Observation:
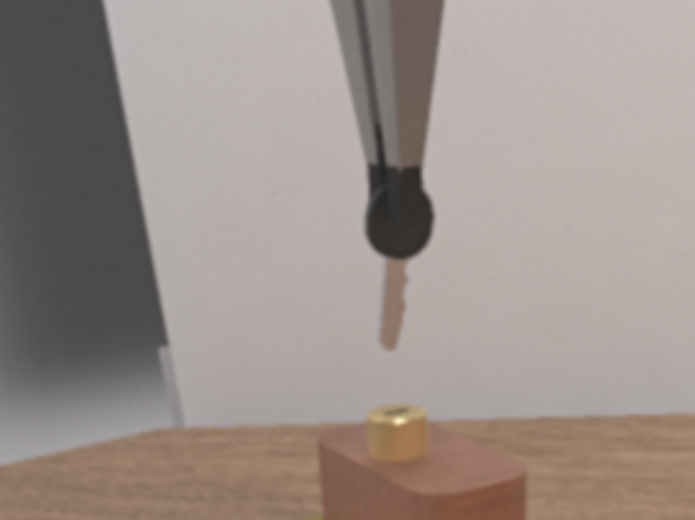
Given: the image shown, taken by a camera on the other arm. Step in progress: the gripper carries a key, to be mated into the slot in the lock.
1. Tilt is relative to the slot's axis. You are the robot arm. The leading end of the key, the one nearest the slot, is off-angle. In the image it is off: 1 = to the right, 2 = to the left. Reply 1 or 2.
2

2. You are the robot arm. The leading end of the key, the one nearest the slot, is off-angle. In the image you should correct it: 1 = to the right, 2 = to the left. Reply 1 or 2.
1

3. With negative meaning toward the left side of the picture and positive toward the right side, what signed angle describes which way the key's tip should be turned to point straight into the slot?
+7°
